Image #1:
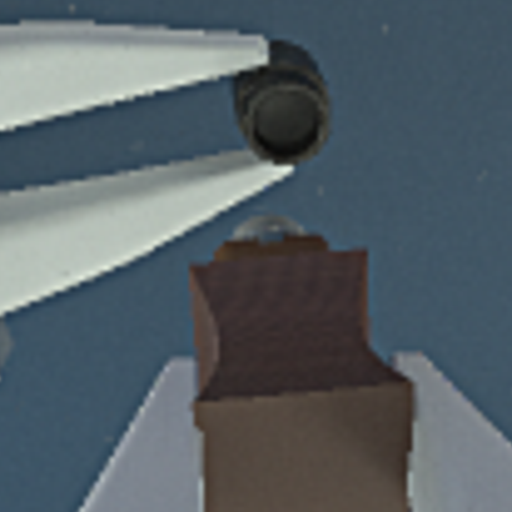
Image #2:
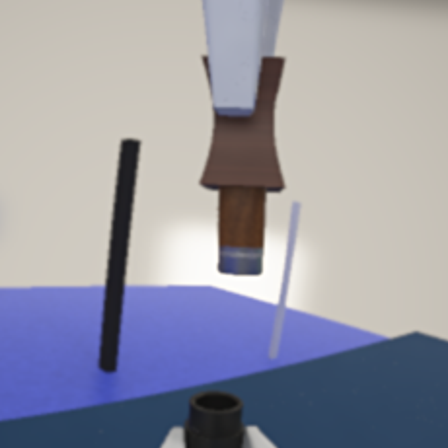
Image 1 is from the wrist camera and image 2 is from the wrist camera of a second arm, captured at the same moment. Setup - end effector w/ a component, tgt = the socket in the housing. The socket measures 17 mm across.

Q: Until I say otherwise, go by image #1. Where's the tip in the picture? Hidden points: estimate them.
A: (268, 249)

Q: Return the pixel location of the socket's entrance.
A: (287, 125)

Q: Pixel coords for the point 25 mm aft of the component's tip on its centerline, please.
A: (279, 311)

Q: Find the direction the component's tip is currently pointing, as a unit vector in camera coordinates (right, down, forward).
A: [-0.01, -0.28, 0.96]

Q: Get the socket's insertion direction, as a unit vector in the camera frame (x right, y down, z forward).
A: [-0.01, -0.28, 0.96]

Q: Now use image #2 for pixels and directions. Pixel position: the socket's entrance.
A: (216, 400)

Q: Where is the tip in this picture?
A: (239, 273)

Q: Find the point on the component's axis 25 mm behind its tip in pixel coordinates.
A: (242, 200)

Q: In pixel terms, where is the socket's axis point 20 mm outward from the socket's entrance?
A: (219, 353)

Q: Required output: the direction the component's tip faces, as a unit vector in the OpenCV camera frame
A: [-0.02, 0.98, 0.20]

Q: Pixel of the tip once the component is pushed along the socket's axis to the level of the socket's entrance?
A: (230, 411)

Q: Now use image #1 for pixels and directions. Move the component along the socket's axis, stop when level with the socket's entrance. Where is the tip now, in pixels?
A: (251, 152)

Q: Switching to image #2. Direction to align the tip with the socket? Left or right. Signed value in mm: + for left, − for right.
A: 5.8

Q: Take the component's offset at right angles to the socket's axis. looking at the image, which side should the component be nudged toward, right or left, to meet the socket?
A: left

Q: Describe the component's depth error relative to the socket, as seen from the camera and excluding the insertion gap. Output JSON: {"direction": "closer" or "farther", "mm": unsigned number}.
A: {"direction": "closer", "mm": 9.4}
